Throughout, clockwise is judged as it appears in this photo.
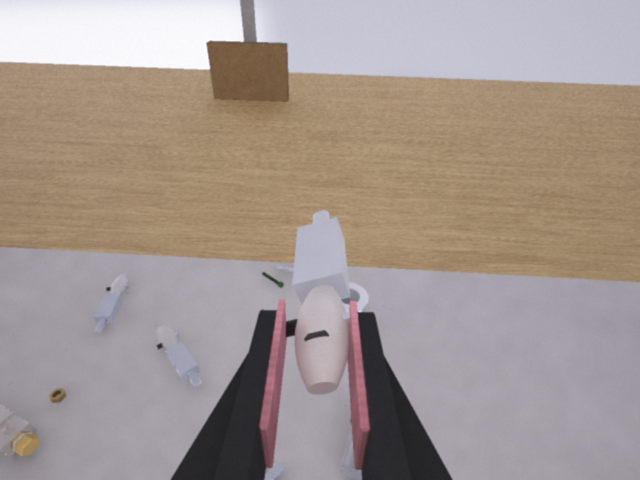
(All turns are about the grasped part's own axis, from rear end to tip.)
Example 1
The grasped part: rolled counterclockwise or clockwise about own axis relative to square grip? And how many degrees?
counterclockwise, 18.8°
